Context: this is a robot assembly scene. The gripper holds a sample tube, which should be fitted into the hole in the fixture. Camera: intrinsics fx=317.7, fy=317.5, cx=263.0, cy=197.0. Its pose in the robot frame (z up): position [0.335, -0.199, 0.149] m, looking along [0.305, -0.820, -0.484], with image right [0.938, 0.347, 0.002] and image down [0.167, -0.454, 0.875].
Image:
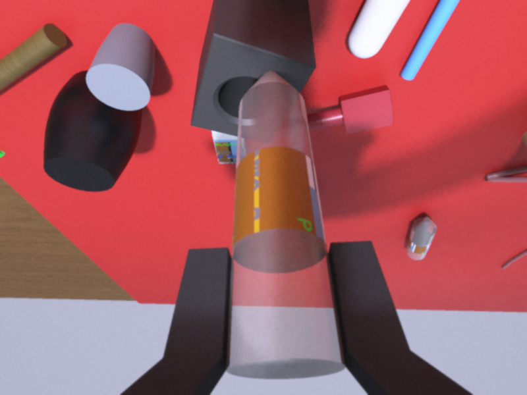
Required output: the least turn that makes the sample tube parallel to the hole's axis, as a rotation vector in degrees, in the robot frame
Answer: [8, 2, 0]

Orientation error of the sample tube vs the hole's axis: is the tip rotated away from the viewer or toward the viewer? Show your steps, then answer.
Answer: If it were straight, the sample tube would be seen about 40° from end-on
It's seen about 32° from end-on
Its rear end leans 40 - 32 = 8° toward the viewer, so its tip points away from the viewer
Answer: away

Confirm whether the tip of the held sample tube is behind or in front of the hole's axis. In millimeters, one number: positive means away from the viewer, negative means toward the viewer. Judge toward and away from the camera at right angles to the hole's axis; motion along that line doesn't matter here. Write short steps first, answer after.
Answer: Tip at (270, 77), hole at (245, 103)
Gap along the axis ≈ 0.6 mm
Pushed straight in, it lands at (270, 76)
Its miss has a component of 26.9 px toward the viewer
Scale that way ≈ 1.9 px/mm
Offset = 26.9 / 1.9 = 14.2 mm
Answer: -14.2

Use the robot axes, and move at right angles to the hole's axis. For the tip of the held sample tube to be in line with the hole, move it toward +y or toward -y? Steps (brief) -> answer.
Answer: Move to the right ≈ -9.9 mm, along [0.95, 0.32, 0.00]
Move away from the viewer ≈ 14.2 mm, along [0.32, -0.95, 0.00]
y: -9.9 × 0.32 + 14.2 × -0.95 = -16.7 mm
Answer: -y

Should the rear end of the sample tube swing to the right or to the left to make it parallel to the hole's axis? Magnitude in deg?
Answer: left, 1 degree
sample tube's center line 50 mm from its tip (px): (275, 173)
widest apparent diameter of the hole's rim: 56 px
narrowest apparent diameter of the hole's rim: 42 px
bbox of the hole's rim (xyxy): [217, 80, 273, 122]
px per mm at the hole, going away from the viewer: 1.7
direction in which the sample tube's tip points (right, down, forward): [-0.02, -0.80, 0.61]
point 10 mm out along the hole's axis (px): (245, 120)
